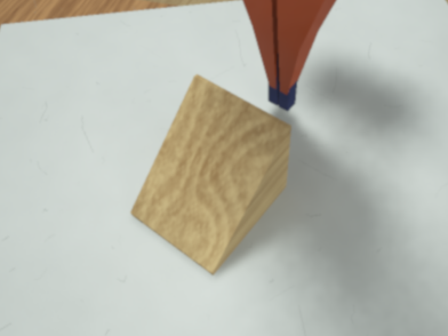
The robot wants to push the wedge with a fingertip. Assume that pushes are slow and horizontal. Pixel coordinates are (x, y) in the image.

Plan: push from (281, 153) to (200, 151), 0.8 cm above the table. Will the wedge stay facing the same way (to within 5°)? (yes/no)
no

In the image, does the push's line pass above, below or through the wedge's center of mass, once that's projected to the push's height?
Above it

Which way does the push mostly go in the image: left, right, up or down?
left
